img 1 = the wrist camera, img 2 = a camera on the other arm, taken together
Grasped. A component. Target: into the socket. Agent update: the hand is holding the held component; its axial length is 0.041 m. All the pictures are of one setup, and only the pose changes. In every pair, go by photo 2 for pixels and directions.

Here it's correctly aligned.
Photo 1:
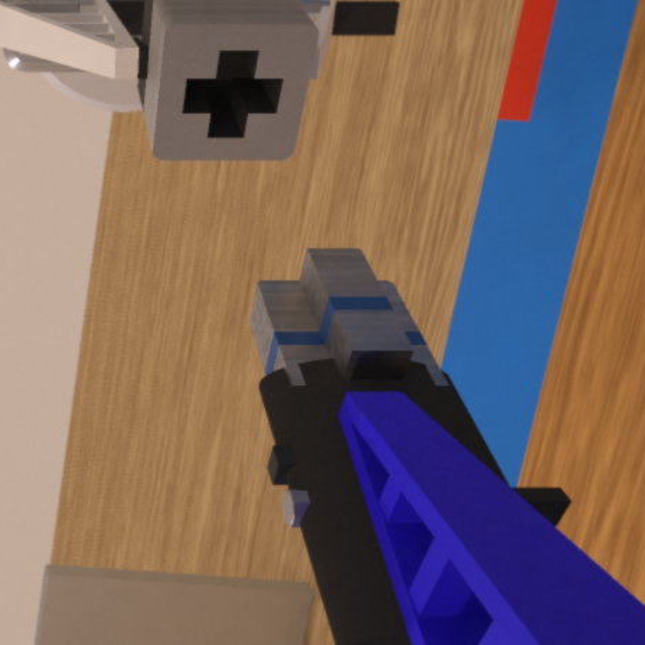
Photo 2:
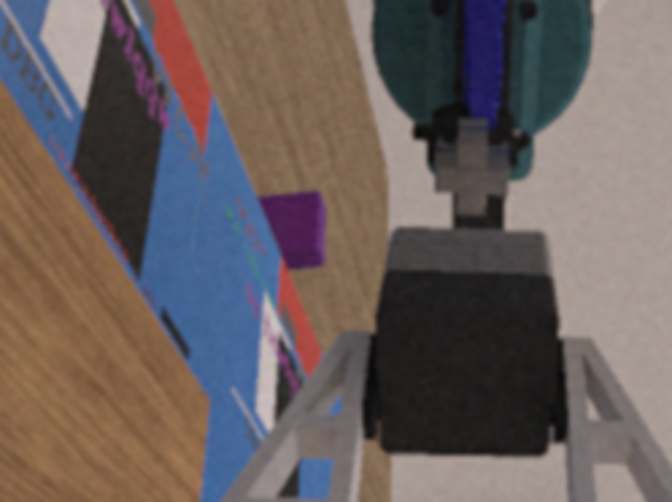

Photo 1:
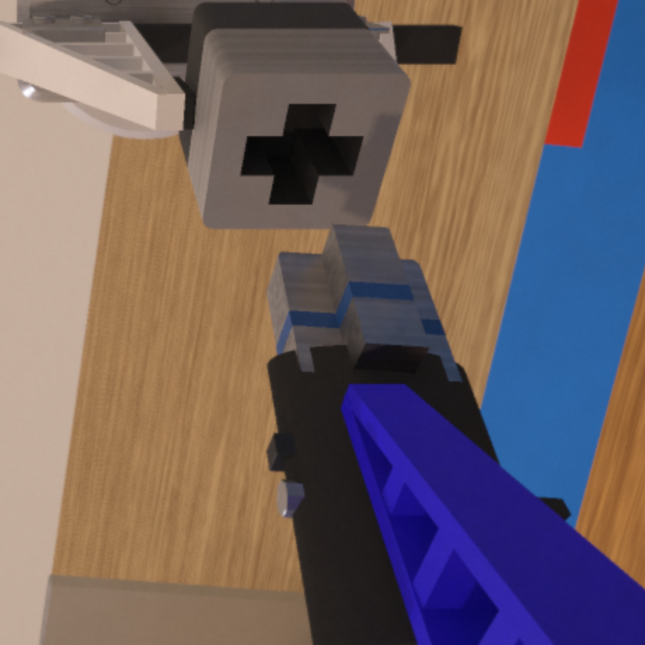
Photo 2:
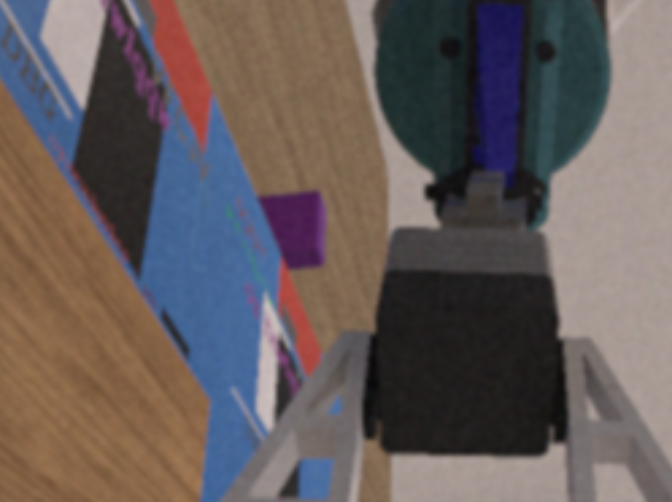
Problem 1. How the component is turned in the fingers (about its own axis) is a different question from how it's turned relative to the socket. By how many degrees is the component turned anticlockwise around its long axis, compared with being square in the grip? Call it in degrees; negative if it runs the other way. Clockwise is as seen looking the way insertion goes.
-1.7

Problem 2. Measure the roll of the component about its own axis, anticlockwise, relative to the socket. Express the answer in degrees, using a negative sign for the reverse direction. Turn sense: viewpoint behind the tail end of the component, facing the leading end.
-1.4

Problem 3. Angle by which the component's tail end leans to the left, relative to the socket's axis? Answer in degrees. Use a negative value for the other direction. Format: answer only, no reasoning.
-3.6

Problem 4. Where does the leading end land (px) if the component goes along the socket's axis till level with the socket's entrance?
(482, 300)

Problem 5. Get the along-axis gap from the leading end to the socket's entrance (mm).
25.2 mm

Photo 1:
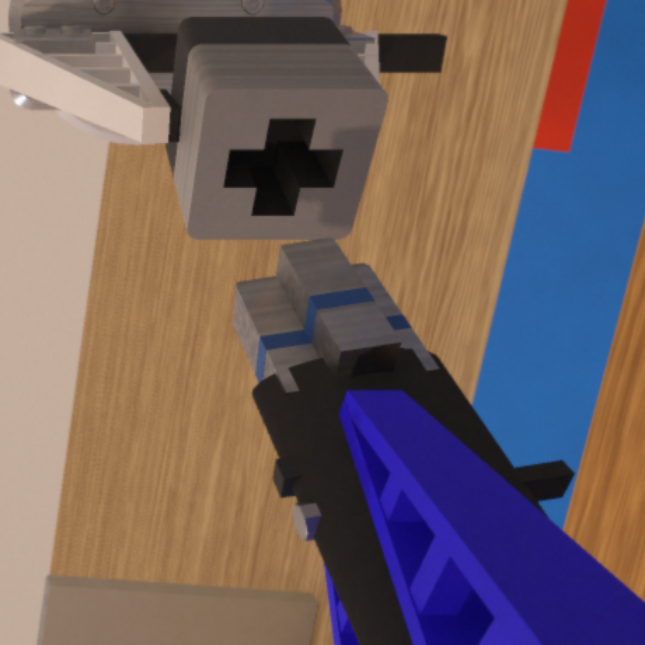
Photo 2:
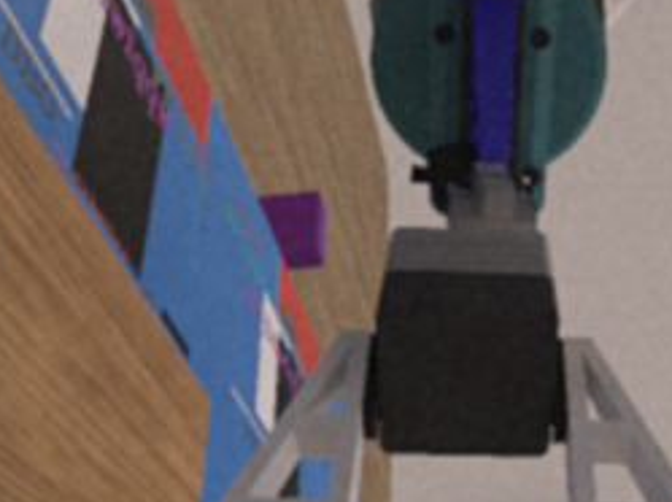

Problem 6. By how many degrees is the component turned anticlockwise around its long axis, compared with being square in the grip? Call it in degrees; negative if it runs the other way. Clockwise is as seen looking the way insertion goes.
5.7

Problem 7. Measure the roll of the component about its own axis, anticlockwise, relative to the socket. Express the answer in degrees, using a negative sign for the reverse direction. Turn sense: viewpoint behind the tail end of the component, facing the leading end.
5.6

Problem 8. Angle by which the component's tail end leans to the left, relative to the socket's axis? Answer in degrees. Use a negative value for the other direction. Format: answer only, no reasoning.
6.9

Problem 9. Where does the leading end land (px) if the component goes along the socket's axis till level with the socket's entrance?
(497, 301)

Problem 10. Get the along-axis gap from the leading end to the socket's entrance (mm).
26.0 mm

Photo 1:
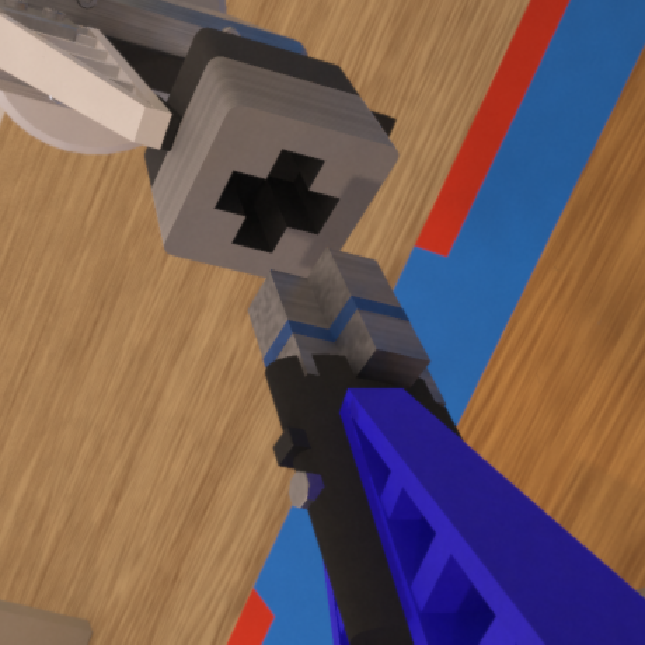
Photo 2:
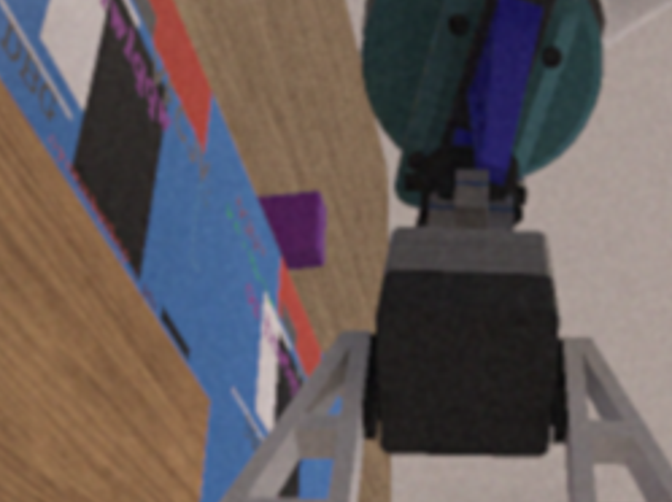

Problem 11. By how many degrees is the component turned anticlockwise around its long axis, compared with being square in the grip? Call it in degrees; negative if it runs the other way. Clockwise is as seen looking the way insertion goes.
-16.2

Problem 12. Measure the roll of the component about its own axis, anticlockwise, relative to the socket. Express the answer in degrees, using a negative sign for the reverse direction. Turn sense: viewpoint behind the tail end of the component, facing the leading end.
0.0

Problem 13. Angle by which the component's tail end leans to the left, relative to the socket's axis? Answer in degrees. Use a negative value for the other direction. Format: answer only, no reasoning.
0.0

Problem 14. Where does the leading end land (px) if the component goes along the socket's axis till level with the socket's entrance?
(469, 299)

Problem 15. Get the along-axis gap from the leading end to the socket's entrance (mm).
20.1 mm
